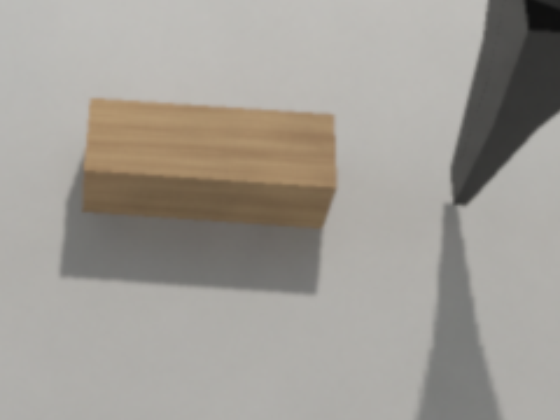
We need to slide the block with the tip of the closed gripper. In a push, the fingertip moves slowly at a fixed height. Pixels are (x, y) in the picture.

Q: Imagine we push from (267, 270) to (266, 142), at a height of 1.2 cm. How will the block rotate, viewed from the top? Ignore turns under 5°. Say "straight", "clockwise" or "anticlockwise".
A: anticlockwise
